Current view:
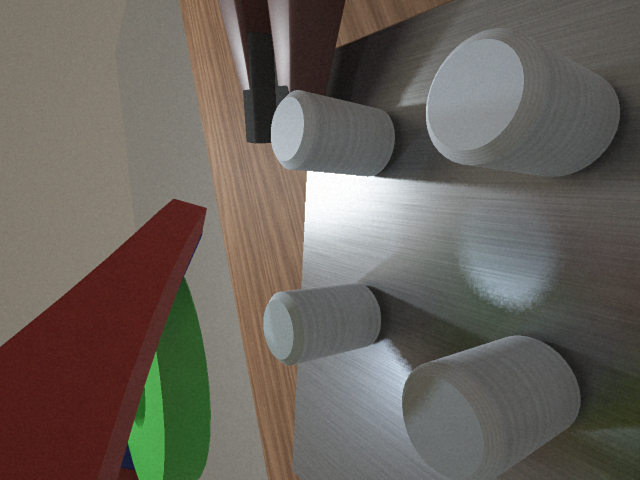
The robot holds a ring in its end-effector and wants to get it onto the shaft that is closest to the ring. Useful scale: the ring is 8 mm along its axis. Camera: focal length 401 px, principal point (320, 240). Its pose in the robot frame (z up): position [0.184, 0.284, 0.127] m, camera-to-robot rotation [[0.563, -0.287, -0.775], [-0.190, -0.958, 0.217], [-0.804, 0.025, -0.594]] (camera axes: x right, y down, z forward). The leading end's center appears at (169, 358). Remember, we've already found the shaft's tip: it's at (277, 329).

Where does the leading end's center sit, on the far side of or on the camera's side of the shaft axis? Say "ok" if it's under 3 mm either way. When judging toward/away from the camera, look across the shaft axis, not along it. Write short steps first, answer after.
Leading end at (169, 358), shaft at (277, 329)
Gap along the axis ≈ 29.2 mm
Pushed straight on, it lands at (281, 336)
Its miss has a component of 2.8 px towards the camera
Scale that way ≈ 1.84 px/mm
Offset = 2.8 / 1.84 = 1.5 mm
So: ok
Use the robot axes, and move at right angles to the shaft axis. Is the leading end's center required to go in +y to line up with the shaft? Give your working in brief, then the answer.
Move down in the image ≈ -2.1 mm, along [-0.02, -1.00, 0.00]
Move away from the camera ≈ 1.5 mm, along [-1.00, 0.02, 0.00]
y: -2.1 × -1.0 + 1.5 × 0.02 = 2.1 mm
So: Yes
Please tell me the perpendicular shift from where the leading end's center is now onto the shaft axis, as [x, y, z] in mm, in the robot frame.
[-1.5, 2.1, 0.0]
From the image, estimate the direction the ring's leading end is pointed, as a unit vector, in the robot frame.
[0.03, 0.04, -1.00]
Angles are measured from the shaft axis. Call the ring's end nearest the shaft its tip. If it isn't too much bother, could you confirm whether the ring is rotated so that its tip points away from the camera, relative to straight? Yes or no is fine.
No
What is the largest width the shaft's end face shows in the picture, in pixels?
60 px
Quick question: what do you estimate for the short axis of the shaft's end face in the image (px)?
29 px
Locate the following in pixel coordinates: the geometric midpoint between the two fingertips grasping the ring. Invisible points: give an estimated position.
(173, 310)
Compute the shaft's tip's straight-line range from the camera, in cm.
11.2 cm
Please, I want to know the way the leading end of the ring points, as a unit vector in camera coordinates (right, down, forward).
[0.81, -0.07, 0.58]
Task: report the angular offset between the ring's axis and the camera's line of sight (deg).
77 deg
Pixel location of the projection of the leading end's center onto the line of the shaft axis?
(166, 349)
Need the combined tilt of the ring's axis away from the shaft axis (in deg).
3 deg
